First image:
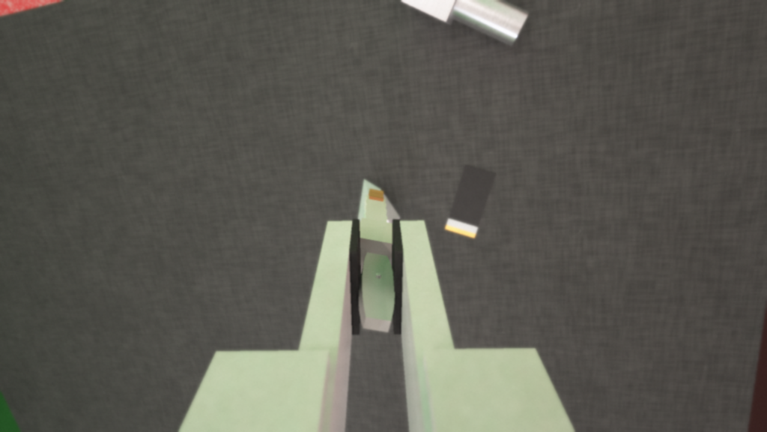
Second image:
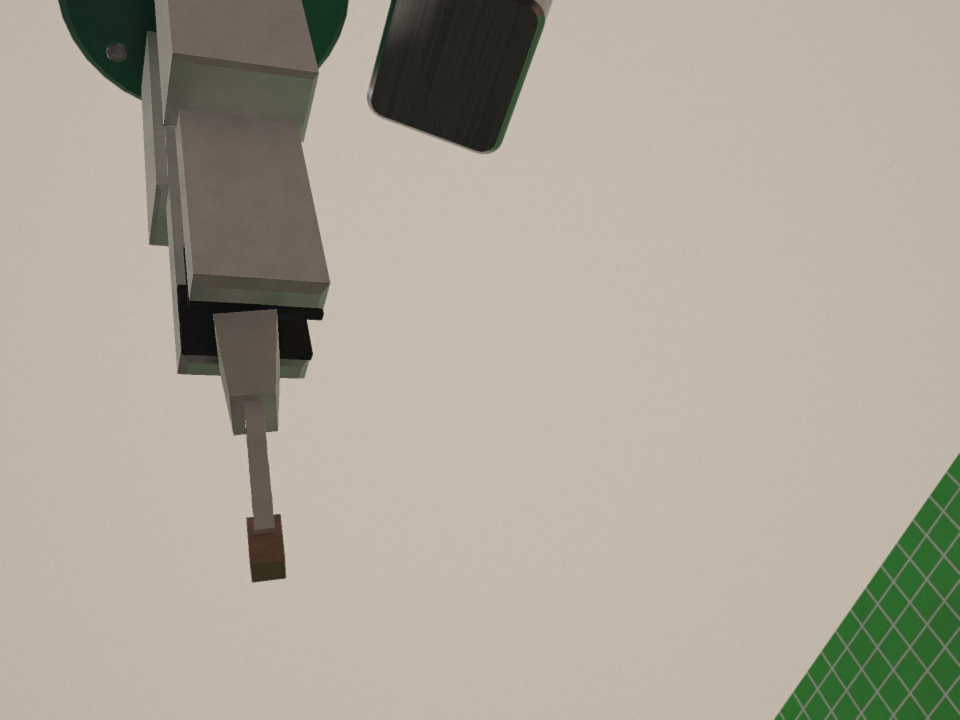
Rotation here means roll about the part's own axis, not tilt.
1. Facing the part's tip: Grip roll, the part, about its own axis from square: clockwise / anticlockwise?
Anticlockwise
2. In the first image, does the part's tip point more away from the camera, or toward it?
Away
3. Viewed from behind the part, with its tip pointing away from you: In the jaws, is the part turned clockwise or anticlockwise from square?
Clockwise
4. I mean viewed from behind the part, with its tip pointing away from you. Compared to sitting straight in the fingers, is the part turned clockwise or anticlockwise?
Clockwise
